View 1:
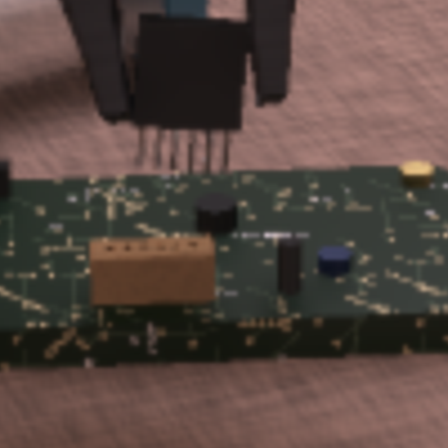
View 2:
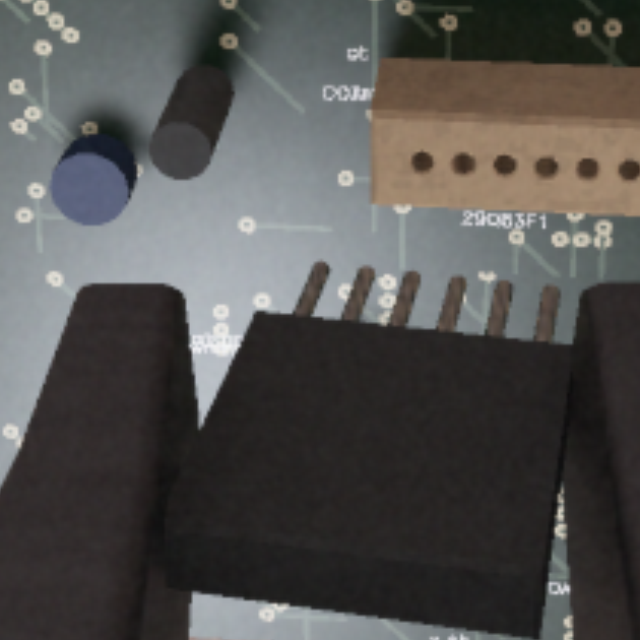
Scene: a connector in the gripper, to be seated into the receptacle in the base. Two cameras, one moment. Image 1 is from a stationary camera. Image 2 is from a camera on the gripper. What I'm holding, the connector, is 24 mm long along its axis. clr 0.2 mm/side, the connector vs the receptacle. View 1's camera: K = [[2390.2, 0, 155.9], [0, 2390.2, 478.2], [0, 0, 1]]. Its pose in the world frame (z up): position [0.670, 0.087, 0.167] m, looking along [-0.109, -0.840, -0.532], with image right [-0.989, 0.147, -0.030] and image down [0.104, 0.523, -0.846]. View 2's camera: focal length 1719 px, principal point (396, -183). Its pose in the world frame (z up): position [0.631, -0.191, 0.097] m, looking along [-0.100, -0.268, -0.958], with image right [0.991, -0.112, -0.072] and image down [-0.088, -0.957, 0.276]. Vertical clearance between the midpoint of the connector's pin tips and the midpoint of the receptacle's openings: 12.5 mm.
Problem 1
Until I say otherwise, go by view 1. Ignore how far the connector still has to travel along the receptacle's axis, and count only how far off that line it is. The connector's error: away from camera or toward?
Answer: Away from the camera.

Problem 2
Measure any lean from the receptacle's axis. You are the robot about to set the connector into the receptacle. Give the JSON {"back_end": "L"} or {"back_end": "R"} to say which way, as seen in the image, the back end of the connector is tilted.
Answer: {"back_end": "R"}

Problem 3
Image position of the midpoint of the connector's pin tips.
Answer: (181, 169)

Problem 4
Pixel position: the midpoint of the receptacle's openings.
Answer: (152, 246)

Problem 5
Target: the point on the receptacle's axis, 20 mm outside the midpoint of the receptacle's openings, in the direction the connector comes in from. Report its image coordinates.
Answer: (147, 126)

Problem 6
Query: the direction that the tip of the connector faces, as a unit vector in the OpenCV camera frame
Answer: [-0.08, 0.84, 0.53]

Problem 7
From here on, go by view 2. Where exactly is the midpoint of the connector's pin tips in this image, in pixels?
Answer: (435, 280)

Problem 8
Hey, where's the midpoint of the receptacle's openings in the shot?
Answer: (525, 166)

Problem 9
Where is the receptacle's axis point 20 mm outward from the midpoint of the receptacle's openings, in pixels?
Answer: (525, 355)

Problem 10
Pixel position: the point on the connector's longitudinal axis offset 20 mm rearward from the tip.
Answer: (363, 521)

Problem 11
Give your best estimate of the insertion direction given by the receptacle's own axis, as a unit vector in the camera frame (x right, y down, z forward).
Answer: [0.07, -0.28, 0.96]

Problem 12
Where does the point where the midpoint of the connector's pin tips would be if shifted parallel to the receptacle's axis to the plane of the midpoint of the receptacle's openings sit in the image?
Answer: (445, 172)

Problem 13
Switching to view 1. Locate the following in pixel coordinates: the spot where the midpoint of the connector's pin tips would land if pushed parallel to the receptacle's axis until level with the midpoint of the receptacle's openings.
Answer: (183, 243)
